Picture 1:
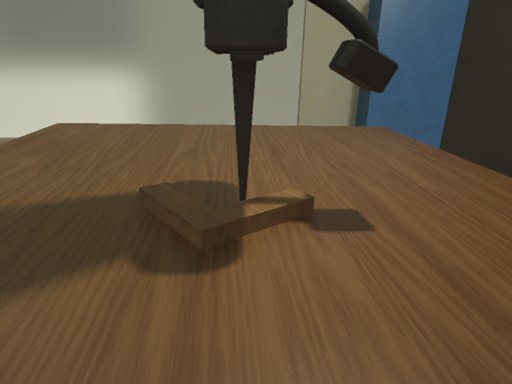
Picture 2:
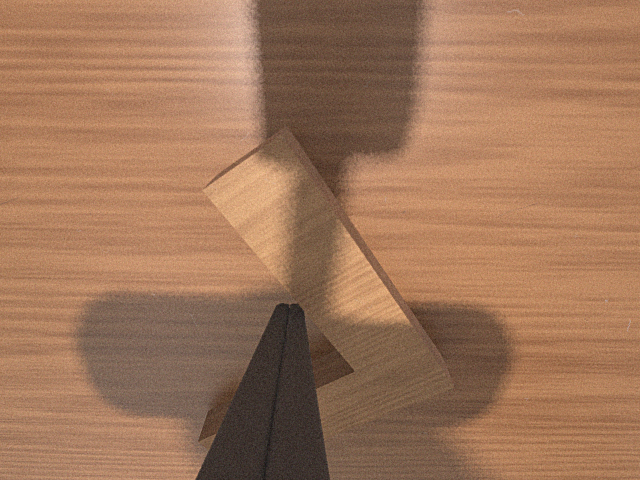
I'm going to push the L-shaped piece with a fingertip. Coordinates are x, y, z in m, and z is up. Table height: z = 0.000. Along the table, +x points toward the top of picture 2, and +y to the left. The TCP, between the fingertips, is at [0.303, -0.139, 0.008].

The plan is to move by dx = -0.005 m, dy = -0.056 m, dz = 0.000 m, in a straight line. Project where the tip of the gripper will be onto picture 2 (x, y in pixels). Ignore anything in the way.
[436, 320]

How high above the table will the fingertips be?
0.008 m

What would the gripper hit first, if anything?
The L-shaped piece

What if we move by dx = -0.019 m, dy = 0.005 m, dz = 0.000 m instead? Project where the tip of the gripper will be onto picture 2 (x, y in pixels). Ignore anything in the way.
[278, 346]

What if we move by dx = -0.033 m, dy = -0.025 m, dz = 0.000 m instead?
[352, 370]

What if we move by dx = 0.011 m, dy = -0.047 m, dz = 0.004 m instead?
[422, 291]
